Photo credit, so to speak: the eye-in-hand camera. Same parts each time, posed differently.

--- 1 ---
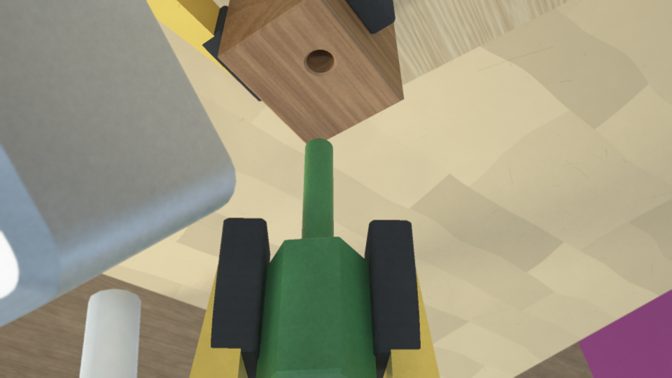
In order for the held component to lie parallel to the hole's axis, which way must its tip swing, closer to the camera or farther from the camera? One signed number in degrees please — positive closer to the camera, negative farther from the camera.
0.0

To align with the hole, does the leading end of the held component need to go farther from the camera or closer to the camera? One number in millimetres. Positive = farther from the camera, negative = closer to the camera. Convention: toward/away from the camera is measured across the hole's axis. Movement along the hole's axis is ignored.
0.0

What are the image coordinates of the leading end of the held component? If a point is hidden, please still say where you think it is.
(319, 145)

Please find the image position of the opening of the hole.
(320, 62)

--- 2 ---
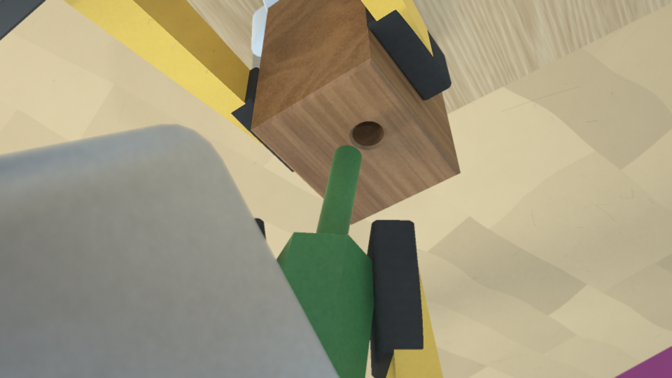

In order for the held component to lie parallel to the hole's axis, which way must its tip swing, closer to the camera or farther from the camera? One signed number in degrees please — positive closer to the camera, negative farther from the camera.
+2.6

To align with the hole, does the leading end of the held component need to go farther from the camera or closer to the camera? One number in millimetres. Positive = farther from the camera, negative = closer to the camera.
-2.2

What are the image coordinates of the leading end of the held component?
(348, 153)

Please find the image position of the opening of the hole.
(368, 135)

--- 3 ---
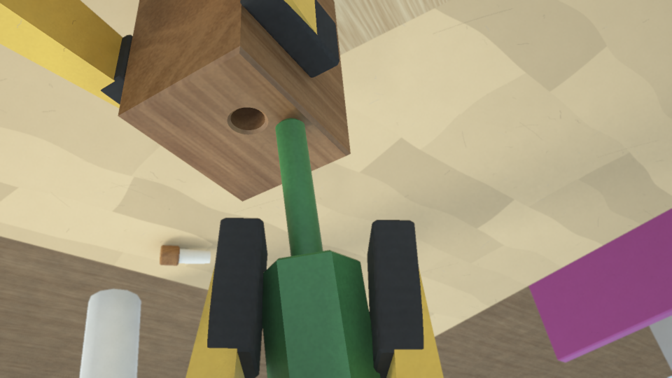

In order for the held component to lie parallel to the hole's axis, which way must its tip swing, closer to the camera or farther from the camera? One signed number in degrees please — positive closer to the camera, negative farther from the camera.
-9.3

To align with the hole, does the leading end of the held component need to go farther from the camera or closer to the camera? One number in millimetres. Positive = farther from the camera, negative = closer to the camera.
-0.1

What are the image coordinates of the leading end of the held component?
(289, 123)

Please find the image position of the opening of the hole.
(247, 121)

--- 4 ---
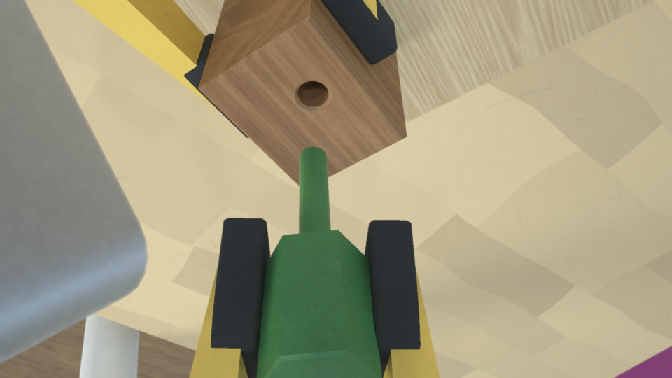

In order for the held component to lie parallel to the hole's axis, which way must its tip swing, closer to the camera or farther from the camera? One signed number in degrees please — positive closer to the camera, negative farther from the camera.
+2.8

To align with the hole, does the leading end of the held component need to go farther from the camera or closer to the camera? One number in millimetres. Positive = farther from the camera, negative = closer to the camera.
-7.5

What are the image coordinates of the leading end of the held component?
(313, 155)

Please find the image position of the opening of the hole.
(313, 95)

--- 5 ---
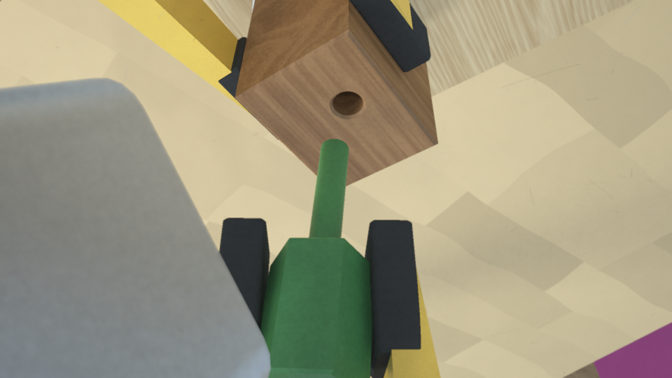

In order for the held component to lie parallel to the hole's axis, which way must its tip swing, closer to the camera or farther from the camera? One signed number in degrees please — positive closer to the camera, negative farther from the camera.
+0.1

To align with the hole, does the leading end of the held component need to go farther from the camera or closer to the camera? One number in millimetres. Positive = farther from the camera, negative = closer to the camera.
-1.8

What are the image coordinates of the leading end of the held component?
(335, 146)

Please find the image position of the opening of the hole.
(347, 105)

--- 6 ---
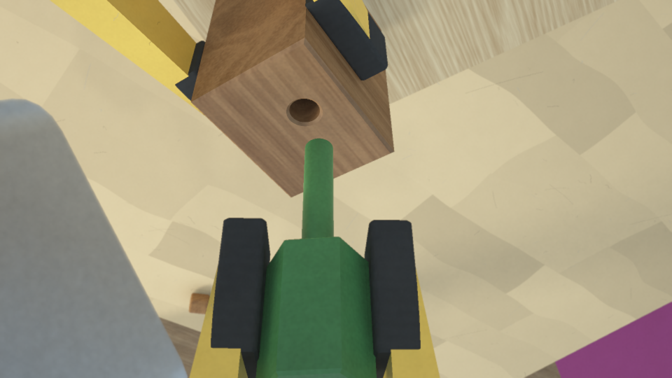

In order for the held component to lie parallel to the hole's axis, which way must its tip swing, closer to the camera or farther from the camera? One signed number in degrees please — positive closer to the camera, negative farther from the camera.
0.0

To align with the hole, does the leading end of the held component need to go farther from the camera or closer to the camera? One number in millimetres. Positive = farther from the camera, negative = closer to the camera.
-0.2

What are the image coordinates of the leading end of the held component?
(319, 145)

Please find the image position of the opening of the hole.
(304, 112)

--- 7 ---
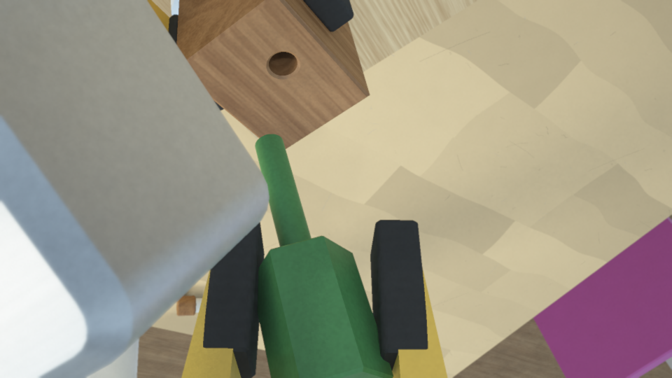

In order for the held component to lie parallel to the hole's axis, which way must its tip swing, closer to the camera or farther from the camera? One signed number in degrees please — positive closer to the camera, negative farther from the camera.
-5.2

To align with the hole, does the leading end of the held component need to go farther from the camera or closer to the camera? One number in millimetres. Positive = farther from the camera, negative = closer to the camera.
+0.4

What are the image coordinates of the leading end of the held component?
(268, 141)

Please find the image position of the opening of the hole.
(283, 65)

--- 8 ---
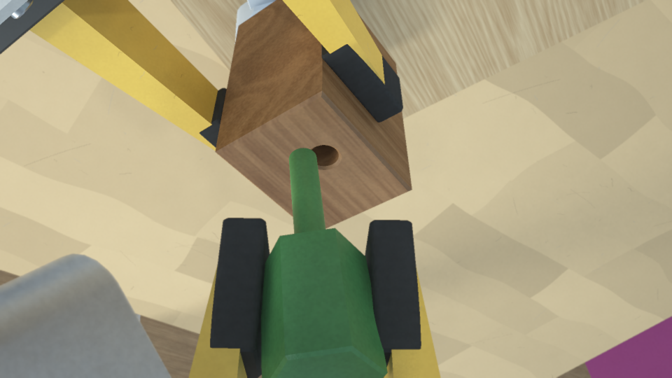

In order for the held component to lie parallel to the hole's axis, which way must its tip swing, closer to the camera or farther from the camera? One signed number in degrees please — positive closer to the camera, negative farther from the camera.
+6.9

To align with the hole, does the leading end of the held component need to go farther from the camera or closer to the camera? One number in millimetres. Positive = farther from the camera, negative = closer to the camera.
+7.0

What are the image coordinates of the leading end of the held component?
(302, 156)

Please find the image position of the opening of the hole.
(324, 157)
